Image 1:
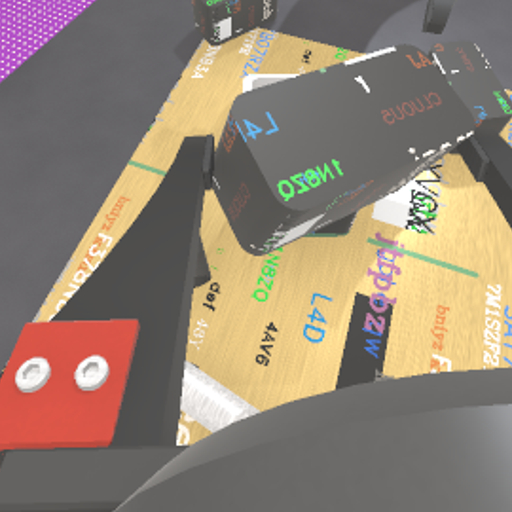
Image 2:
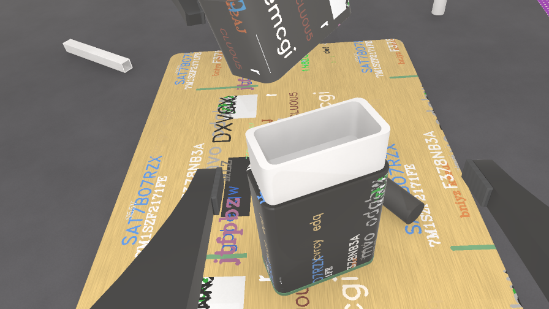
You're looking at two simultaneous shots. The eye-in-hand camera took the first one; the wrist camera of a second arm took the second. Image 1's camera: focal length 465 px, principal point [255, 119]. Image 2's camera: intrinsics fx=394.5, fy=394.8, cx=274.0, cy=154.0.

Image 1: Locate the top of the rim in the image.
[315, 99]

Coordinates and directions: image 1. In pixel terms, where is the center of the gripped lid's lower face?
[311, 175]

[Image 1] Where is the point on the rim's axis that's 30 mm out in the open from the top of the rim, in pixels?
[326, 37]

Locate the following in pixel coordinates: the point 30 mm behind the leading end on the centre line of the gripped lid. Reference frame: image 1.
[355, 121]

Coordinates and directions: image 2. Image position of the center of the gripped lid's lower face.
[292, 42]

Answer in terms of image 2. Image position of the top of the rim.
[316, 130]

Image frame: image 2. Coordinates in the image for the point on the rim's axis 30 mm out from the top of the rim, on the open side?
[316, 61]

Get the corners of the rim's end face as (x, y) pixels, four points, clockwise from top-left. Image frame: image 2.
[242, 130], [362, 95], [394, 130], [262, 172]

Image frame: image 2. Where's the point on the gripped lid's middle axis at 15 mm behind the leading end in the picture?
[281, 9]

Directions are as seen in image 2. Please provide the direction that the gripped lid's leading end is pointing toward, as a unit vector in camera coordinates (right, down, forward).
[0.31, 0.70, 0.65]

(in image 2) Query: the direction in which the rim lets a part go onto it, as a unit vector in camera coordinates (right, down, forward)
[0.08, 0.71, 0.70]

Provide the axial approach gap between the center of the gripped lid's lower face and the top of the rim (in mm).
16 mm

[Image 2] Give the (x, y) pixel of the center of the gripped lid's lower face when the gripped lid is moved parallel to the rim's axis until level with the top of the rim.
[293, 73]

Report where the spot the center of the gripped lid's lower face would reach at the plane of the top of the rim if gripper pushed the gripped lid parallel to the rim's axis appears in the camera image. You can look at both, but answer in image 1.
[305, 201]

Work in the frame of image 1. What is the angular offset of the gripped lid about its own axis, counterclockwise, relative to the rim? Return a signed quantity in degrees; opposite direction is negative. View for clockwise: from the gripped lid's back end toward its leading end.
27.3

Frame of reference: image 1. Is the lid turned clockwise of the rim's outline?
No.

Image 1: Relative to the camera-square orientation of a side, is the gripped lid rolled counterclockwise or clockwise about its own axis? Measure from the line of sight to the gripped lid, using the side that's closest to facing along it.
Clockwise

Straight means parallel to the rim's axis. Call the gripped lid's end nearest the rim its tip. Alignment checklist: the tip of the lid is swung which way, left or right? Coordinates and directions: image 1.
left

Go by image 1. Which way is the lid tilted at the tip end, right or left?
Left

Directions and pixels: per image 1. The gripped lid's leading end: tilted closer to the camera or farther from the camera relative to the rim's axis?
Farther

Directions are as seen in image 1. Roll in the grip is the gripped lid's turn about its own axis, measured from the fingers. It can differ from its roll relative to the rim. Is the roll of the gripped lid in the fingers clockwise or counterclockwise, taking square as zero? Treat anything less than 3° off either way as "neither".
Counterclockwise

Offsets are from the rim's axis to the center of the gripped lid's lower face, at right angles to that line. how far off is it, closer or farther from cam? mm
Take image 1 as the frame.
closer, 41 mm

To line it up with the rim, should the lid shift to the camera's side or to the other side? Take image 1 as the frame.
the other side
